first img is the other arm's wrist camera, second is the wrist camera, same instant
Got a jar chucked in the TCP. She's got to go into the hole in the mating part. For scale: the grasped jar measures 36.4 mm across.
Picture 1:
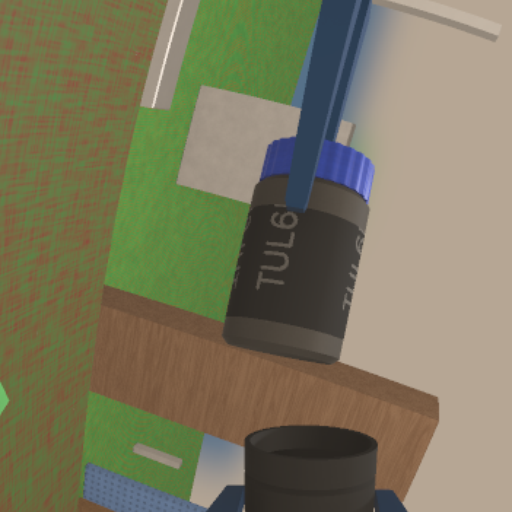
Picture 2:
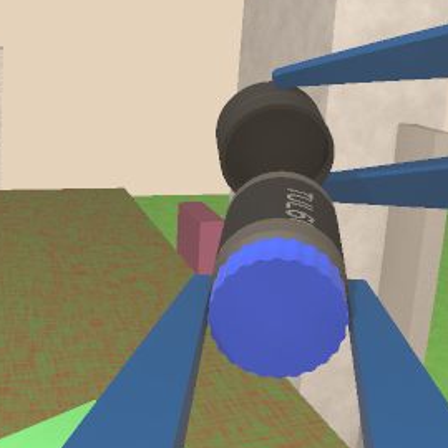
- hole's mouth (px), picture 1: (311, 440)
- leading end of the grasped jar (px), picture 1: (279, 354)
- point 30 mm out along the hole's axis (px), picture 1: (314, 343)
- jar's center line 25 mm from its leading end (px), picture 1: (295, 274)
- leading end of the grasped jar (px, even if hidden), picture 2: (281, 221)
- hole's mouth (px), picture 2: (277, 157)
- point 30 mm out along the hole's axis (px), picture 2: (291, 199)
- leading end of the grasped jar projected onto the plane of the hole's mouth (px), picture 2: (270, 183)
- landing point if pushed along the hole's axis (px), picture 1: (277, 437)

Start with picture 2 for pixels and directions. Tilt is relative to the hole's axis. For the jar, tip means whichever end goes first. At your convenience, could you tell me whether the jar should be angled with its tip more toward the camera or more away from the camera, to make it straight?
Toward

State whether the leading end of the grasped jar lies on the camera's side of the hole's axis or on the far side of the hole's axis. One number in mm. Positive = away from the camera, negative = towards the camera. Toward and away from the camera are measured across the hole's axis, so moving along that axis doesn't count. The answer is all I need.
9

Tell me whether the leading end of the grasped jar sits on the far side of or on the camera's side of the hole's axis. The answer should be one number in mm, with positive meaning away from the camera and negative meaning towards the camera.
9

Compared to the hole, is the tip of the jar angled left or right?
Right.
